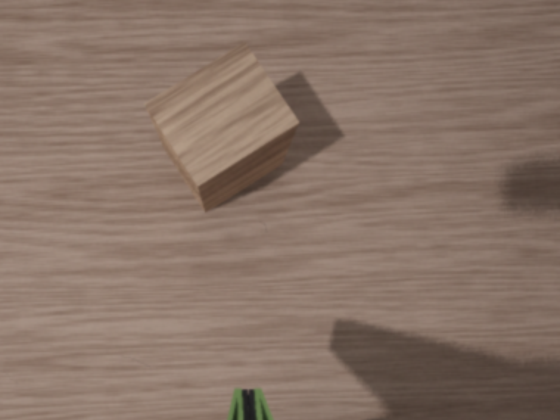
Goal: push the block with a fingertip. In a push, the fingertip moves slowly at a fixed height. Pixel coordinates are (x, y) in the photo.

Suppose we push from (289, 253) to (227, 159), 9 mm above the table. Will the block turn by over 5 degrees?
No.

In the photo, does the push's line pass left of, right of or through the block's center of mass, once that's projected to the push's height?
Through it

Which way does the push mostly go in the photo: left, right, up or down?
up
